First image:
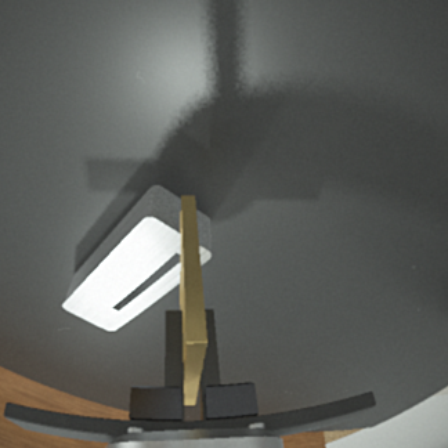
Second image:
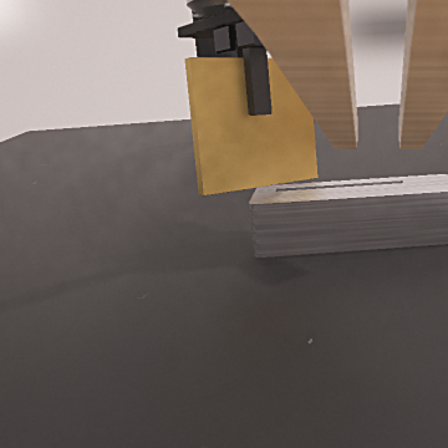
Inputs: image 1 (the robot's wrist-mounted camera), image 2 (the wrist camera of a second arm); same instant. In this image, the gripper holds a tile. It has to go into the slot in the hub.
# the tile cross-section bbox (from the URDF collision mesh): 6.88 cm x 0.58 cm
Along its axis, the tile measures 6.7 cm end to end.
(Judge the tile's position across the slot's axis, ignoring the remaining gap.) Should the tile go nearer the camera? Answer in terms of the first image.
No
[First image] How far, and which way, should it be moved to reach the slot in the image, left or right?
20 mm left
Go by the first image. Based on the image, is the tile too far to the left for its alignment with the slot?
No
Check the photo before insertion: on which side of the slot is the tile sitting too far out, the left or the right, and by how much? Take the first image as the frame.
The right, 20 mm
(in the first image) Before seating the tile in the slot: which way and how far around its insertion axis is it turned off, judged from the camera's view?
counterclockwise 37°
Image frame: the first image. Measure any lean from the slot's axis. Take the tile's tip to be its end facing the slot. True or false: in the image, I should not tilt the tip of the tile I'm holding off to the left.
True
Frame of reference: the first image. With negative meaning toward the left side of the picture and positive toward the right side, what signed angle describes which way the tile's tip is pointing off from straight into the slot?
-5°
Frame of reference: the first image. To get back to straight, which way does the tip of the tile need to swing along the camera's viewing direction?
Away from the camera
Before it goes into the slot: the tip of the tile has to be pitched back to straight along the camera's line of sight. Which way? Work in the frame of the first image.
Away from the lens
